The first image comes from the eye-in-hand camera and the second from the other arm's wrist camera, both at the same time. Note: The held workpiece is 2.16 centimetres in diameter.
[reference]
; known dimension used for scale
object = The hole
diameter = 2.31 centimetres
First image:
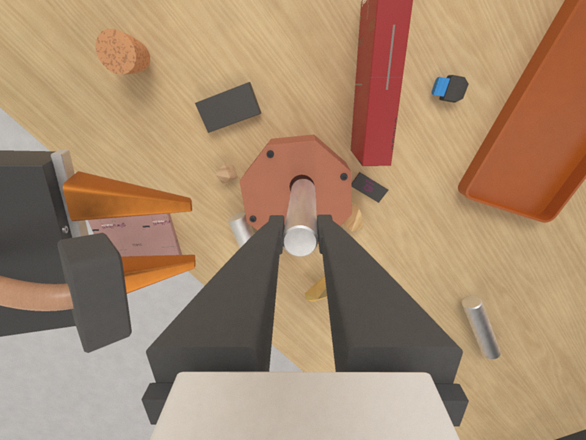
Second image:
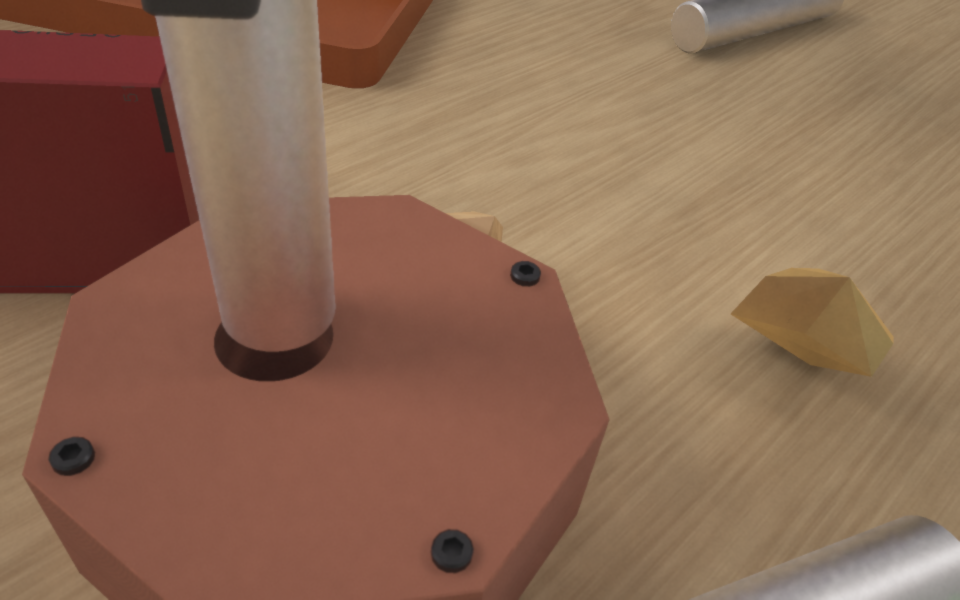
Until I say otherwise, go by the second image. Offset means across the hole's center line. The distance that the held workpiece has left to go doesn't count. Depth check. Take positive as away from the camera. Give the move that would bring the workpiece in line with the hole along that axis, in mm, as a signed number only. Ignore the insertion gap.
-1.0
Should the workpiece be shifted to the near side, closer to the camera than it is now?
Yes
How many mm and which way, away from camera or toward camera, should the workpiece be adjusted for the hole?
1.0 mm toward the camera.
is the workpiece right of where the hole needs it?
yes
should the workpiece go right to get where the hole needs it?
no
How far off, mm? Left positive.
-1.6 mm
